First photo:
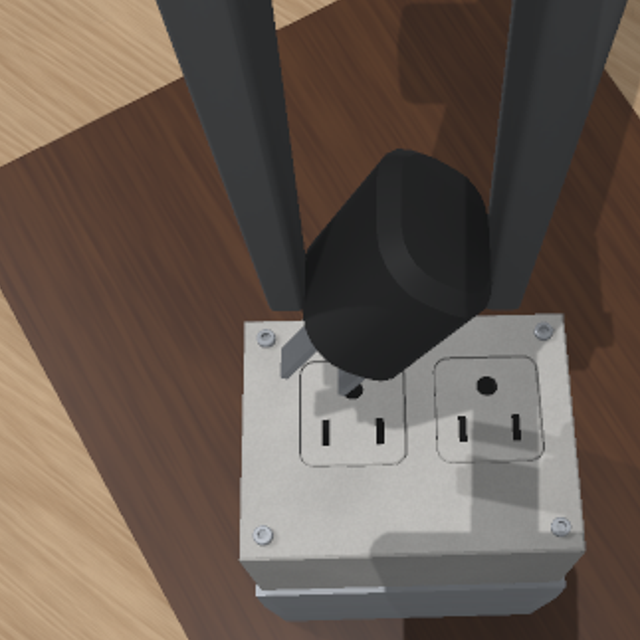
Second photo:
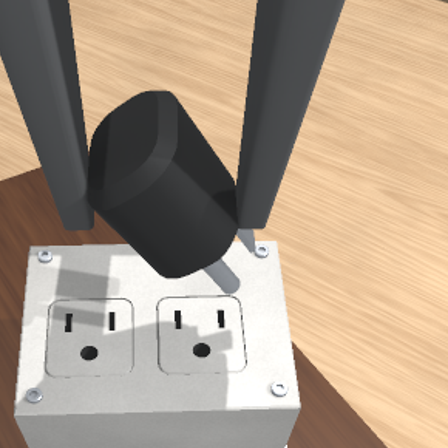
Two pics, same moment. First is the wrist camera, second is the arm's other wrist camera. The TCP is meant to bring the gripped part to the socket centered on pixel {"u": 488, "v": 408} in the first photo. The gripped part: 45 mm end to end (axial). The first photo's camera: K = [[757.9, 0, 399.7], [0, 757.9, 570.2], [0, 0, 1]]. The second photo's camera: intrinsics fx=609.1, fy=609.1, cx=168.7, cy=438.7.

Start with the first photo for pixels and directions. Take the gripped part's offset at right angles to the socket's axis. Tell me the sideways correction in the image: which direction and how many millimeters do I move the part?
Right, 38.7 mm
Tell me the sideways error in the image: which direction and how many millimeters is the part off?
Left, 38.7 mm
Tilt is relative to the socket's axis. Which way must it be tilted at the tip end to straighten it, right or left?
right
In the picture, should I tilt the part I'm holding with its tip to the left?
No
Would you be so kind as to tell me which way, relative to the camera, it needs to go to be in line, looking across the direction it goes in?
Away from the camera
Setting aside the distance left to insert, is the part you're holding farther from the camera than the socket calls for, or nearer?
Nearer
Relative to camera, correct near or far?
Far
